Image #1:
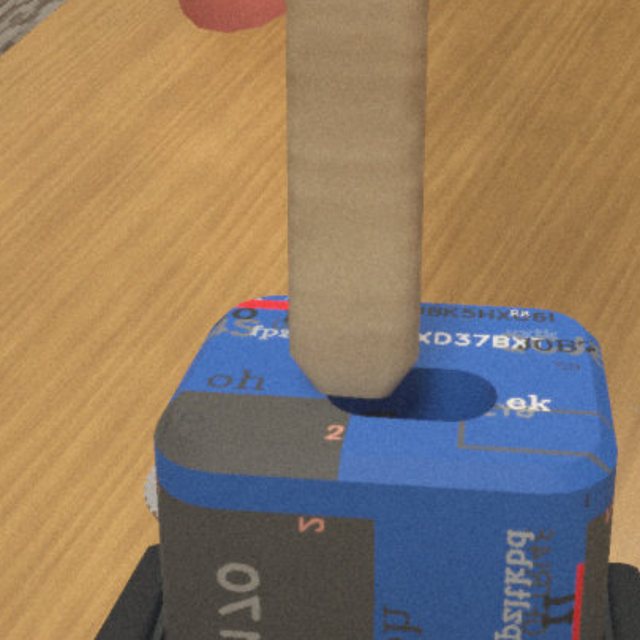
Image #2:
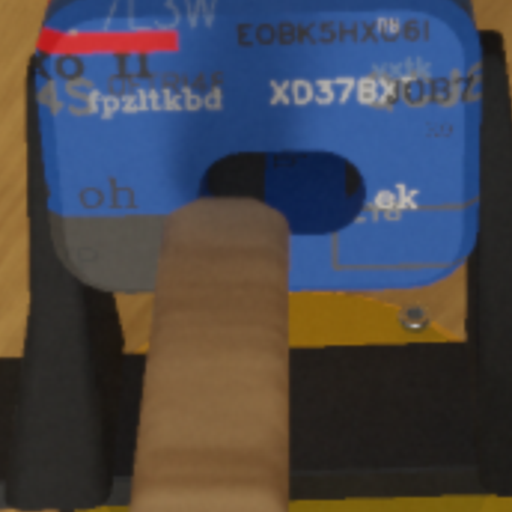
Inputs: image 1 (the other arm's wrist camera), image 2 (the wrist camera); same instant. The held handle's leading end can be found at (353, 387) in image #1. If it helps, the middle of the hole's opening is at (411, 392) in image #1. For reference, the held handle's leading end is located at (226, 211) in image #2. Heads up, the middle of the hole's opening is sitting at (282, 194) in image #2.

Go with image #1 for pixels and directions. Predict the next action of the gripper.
Move the held handle 5.9 mm right. Then push it straight in.
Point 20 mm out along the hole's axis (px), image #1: (415, 208)
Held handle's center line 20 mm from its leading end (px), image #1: (355, 201)
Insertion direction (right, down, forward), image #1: [-0.02, 0.96, 0.28]
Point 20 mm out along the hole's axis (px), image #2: (279, 297)
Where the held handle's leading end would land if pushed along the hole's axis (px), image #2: (227, 207)
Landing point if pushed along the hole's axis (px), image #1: (353, 396)

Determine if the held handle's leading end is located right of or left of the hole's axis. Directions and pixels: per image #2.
Left

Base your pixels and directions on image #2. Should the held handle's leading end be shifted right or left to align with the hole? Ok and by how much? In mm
5.6 mm right
